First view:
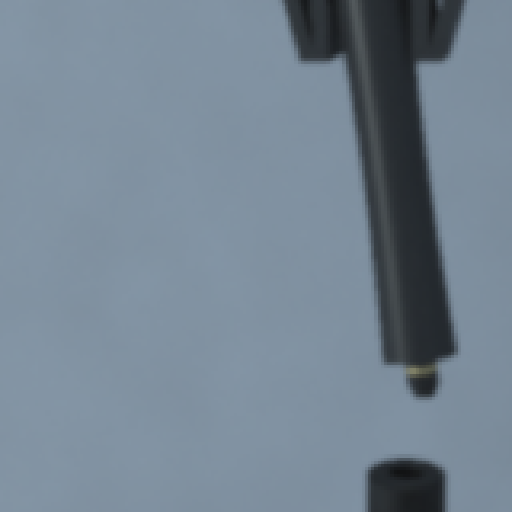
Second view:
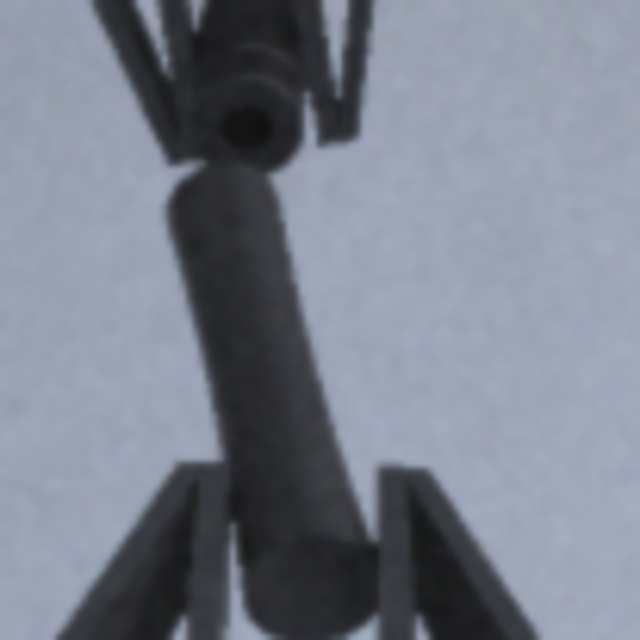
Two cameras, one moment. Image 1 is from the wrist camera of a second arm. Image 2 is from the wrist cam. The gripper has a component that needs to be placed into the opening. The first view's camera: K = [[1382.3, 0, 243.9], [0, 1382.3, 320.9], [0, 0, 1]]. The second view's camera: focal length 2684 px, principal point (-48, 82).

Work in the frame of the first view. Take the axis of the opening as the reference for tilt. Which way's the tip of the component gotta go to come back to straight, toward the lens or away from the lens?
Away
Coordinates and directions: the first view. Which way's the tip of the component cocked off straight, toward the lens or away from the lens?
Toward
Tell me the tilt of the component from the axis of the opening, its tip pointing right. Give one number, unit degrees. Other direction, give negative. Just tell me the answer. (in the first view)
+8
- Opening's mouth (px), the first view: (406, 471)
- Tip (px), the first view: (425, 396)
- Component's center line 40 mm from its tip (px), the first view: (378, 43)
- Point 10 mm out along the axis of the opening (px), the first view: (407, 390)
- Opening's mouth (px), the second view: (246, 128)
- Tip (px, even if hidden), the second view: (215, 179)
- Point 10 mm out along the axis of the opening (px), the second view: (242, 182)
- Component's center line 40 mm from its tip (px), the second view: (292, 505)
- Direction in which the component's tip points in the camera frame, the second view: [-0.04, -0.49, 0.87]
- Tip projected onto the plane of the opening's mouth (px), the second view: (219, 128)
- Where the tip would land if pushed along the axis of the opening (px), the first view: (424, 473)
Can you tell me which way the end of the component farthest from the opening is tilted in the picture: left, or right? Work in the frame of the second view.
Right
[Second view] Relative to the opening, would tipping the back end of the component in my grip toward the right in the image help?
No
